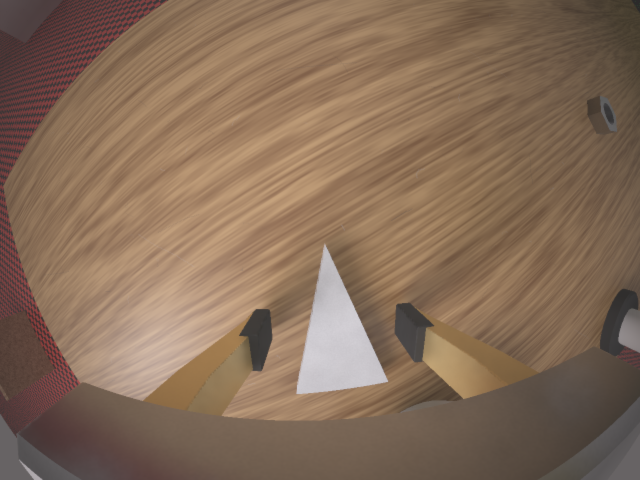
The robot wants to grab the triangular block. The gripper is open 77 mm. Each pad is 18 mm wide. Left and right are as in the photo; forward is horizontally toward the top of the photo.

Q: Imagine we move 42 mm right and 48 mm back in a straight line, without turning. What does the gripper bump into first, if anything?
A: The triangular block
